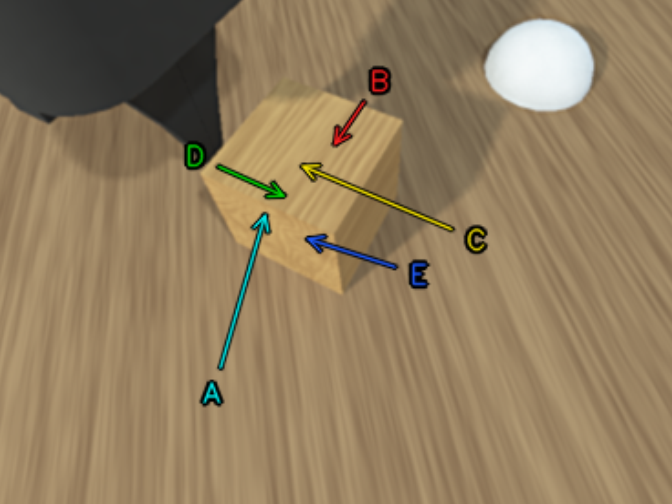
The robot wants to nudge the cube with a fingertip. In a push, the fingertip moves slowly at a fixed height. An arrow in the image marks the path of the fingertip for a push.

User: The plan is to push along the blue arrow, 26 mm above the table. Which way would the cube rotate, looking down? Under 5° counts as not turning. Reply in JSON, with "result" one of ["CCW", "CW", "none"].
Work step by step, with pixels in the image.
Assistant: The push goes from [395, 266] to [308, 239].
In the image, it goes mostly left.
The center of mass is at [312, 186].
The push's line passes below the center of mass.
Pushing left, below the center of mass, turns it clockwise.
Answer: {"result": "CW"}
